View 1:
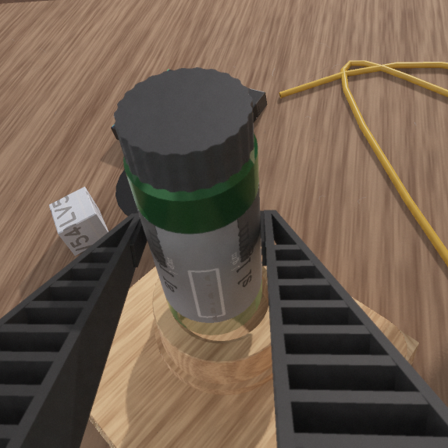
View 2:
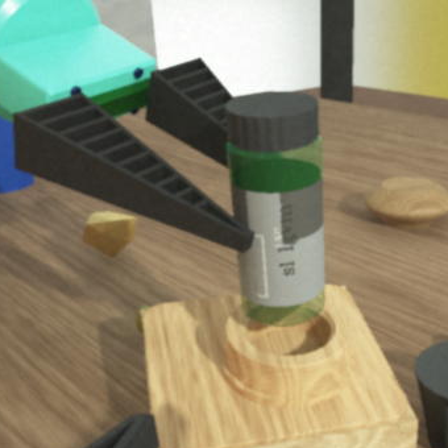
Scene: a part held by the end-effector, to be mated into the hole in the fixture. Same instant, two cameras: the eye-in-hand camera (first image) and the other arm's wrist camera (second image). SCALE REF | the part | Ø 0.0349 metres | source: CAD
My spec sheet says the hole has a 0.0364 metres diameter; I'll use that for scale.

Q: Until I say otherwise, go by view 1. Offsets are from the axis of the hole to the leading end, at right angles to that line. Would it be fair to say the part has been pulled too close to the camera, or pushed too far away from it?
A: pulled
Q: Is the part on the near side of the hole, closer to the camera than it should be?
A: Yes
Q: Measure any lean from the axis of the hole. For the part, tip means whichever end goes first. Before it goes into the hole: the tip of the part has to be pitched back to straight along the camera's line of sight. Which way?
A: Toward the lens
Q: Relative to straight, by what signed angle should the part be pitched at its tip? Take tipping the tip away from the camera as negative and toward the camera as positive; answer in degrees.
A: +3.9°
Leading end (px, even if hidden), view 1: (214, 290)
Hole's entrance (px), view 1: (221, 292)
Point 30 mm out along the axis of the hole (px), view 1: (214, 242)
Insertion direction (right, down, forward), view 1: [0.10, 0.77, 0.63]
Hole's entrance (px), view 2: (288, 325)
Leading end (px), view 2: (283, 306)
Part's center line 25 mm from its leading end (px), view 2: (280, 254)
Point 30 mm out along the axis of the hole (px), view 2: (289, 265)
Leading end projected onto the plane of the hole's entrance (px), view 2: (283, 320)
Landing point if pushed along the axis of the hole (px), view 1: (216, 302)
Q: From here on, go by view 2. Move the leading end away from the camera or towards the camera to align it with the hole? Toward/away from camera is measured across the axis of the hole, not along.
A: Towards
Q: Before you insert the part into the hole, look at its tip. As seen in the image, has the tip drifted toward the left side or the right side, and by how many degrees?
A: The right side, 3.3 degrees
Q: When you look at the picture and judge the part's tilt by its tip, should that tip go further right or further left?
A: The tip should go further left.
